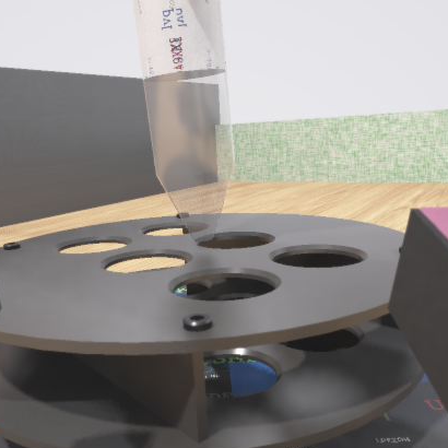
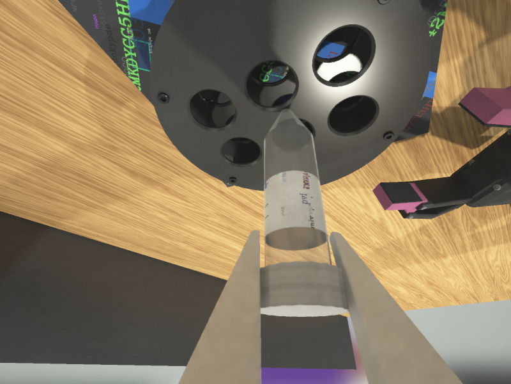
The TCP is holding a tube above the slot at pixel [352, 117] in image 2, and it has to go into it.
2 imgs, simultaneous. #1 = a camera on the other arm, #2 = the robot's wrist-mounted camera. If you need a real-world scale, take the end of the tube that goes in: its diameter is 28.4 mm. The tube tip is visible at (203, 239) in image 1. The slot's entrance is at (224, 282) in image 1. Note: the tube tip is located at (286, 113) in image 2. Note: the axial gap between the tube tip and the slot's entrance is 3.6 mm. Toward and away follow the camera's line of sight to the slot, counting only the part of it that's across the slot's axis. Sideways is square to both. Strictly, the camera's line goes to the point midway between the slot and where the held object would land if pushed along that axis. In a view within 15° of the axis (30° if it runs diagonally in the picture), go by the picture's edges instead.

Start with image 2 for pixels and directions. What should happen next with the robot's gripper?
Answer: Swing the tube's back end 2.9 degrees towards the camera, pivoting on its tip. Move the tube 39 mm right and 22 mm away from the camera. Then push it straight in.
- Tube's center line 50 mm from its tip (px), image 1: (187, 96)
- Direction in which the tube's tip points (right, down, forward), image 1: [0.11, 0.95, 0.30]
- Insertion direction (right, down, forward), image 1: [0.06, 0.95, 0.29]
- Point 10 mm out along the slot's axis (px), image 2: (356, 127)
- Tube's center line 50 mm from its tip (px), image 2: (290, 177)
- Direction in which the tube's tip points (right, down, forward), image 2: [0.02, -0.84, 0.54]
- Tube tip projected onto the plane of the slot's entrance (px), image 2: (285, 109)
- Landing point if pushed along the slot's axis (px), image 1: (204, 248)
